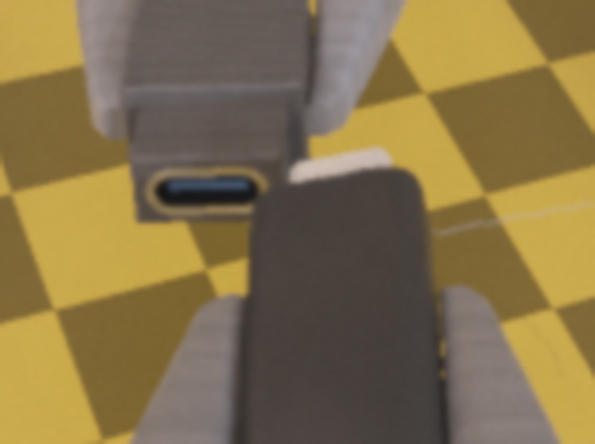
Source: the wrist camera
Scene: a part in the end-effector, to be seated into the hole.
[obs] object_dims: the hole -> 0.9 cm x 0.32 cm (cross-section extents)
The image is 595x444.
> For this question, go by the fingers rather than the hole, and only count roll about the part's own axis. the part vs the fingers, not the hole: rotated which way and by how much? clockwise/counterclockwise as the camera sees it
counterclockwise, 9°
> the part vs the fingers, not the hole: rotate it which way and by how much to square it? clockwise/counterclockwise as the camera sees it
clockwise, 9°
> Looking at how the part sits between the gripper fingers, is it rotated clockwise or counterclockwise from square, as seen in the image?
Counterclockwise
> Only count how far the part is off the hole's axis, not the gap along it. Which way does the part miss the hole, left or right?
right
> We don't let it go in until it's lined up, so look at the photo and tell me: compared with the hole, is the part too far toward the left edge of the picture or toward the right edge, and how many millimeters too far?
Toward the right edge, 10.8 mm
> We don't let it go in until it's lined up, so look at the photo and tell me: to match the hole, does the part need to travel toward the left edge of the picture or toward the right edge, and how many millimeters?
Toward the left edge, 10.8 mm
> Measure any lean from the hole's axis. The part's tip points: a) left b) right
a
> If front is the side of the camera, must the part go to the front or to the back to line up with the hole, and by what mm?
To the back, 6.3 mm.
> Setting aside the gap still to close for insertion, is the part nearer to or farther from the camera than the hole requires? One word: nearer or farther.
nearer
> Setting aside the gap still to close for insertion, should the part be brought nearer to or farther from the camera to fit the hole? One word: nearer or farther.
farther
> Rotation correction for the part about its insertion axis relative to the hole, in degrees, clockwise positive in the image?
+9
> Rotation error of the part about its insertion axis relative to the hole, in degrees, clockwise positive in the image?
-9
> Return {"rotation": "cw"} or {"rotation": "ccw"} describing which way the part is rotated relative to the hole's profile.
{"rotation": "ccw"}
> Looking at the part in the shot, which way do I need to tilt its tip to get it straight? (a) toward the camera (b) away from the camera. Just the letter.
a
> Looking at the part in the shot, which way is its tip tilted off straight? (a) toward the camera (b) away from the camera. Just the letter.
b
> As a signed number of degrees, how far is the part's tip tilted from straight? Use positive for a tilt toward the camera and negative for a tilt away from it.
-3°
